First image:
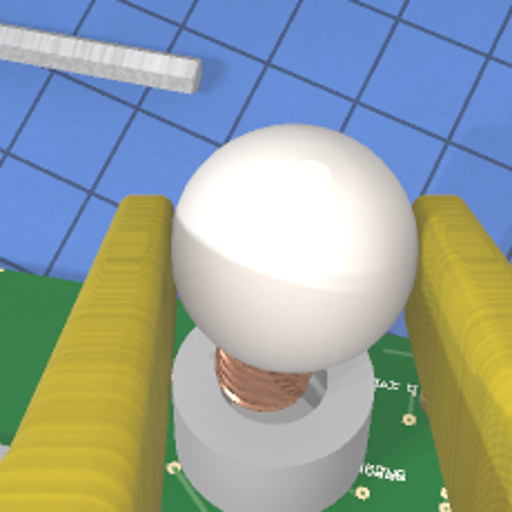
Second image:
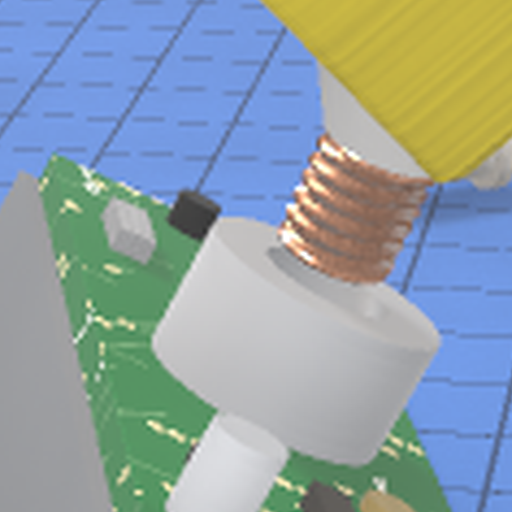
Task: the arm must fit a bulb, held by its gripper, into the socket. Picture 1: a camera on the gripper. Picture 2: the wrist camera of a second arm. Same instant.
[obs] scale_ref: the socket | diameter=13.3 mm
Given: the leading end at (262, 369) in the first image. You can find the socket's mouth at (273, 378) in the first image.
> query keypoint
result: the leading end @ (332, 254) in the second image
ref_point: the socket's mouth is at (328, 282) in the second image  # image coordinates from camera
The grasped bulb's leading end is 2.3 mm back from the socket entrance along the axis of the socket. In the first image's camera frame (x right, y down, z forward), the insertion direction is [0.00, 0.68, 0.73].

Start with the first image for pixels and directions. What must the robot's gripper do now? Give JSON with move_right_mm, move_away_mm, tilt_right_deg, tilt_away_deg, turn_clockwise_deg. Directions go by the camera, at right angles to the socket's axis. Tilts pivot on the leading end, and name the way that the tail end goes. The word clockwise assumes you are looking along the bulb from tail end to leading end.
{"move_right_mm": 1.4, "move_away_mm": 0.4, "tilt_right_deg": -6, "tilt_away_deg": 8, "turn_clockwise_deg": 0}

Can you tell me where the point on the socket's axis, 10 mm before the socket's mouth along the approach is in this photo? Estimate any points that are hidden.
(275, 328)

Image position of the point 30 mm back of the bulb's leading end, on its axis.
(297, 231)

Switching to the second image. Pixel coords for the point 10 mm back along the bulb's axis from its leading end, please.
(374, 164)

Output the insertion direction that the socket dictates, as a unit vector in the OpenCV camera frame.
[-0.43, 0.81, 0.40]

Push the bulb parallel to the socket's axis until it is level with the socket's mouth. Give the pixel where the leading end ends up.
(320, 275)

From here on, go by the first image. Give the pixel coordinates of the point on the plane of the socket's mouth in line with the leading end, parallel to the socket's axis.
(261, 380)
